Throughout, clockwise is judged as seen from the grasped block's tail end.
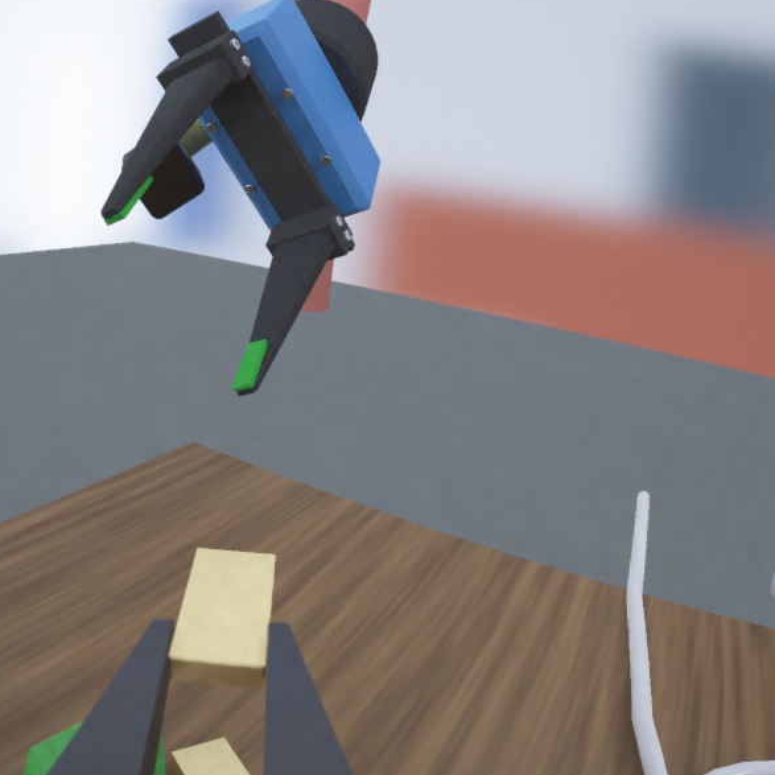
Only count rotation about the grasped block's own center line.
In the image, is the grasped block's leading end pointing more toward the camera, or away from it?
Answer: away
